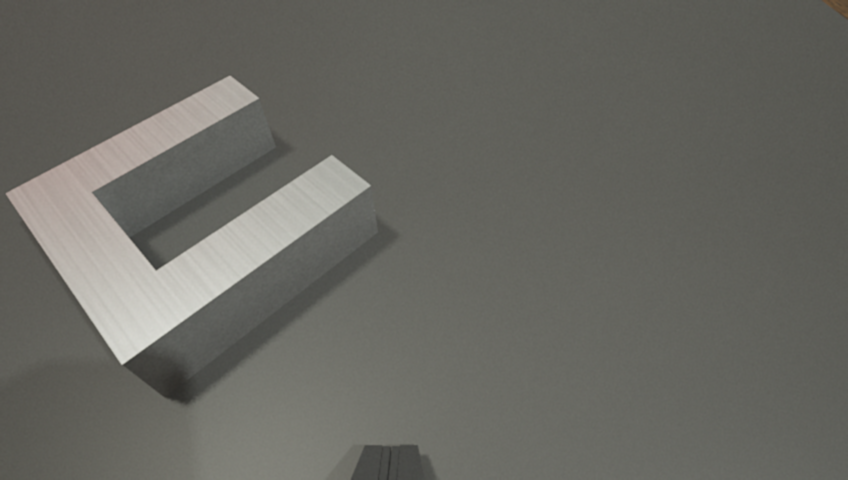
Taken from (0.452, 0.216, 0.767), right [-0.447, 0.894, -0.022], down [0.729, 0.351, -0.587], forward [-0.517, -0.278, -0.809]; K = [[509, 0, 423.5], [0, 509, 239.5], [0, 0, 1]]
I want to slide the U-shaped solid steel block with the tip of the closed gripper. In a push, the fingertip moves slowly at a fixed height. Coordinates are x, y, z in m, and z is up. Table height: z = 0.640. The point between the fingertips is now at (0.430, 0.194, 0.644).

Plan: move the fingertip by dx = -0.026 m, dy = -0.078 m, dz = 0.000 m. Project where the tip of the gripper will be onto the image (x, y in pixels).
(204, 249)

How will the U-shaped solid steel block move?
It slides along with almost no turn.
